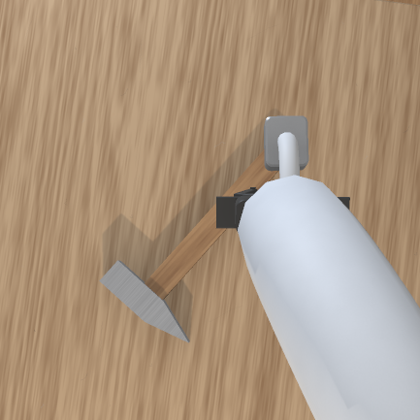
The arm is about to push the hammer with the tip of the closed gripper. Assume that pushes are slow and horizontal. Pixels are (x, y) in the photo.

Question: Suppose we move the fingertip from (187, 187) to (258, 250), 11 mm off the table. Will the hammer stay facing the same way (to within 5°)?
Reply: No
